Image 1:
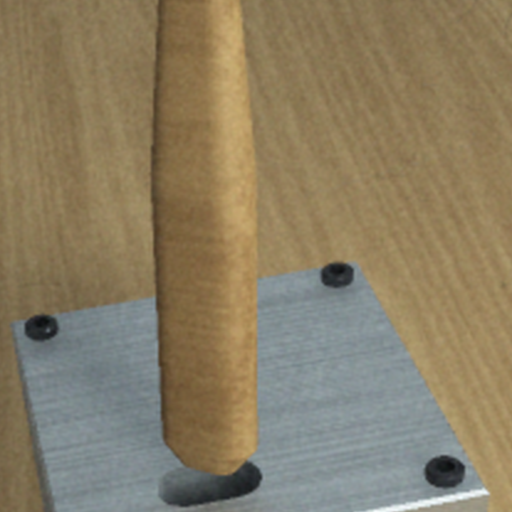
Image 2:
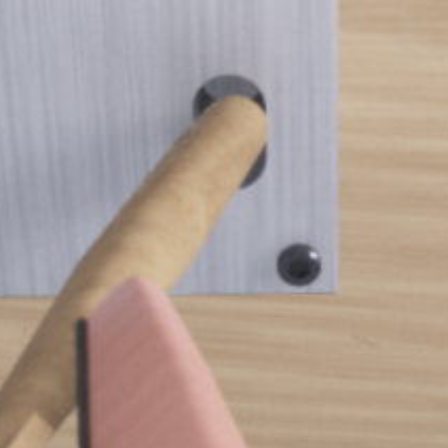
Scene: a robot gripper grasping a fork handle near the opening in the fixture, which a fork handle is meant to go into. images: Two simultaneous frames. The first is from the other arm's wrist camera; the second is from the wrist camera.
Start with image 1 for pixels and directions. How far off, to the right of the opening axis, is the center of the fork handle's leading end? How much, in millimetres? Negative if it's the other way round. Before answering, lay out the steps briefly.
Leading end at [210, 464], opening at [208, 482]
Gap along the axis ≈ 3.0 mm
Pushed straight in, it lands at [211, 478]
Its miss has a component of 2.8 px to the right
Scale that way ≈ 6.19 px/mm
Offset = 2.8 / 6.19 = 0.5 mm
So: 0.5
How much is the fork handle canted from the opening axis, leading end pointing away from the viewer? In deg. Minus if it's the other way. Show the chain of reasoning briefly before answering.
Leading end at [210, 464]
50 mm back along its center line: [202, 148]
If it were straight, that would be at [190, 177]
The difference has a component of 35.0 px away from the viewer
At about 3.47 px/mm, that's 35.0 / 3.47 = 10.1 mm
Its tail end leans asin(10.1 / 50) = 12° that way, so its leading end points toward the viewer
So: -12
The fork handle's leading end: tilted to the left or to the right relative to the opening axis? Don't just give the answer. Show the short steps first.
Leading end at [210, 464]
50 mm back along its center line: [202, 148]
If it were straight, that would be at [190, 177]
The difference has a component of 14.7 px to the right
At about 7.24 px/mm, that's 14.7 / 7.24 = 2.0 mm
Its tail end leans asin(2.0 / 50) = 2° that way, so its leading end points to the left
So: left
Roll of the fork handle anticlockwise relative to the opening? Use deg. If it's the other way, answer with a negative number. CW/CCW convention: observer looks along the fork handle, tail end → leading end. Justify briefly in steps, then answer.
Across its leading end, its midline runs from [184, 457] to [236, 470]
Matched to the opening, that would run from [180, 467] to [239, 460]
So it's rolled about 43° clockwise
So: -43
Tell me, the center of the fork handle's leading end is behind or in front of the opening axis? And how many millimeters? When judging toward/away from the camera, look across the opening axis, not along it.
0.9 mm behind
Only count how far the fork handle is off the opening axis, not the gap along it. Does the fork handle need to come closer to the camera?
Yes.
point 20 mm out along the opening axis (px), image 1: [201, 380]
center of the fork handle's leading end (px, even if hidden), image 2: [223, 137]
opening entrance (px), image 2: [229, 133]
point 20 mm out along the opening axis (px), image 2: [227, 191]
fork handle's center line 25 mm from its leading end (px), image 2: [179, 199]
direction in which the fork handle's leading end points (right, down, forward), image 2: [0.32, -0.33, 0.89]
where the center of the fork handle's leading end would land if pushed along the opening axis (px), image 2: [223, 129]
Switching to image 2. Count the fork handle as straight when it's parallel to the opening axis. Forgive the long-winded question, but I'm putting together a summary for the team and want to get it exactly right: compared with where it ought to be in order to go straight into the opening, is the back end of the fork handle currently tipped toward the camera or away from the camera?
Toward
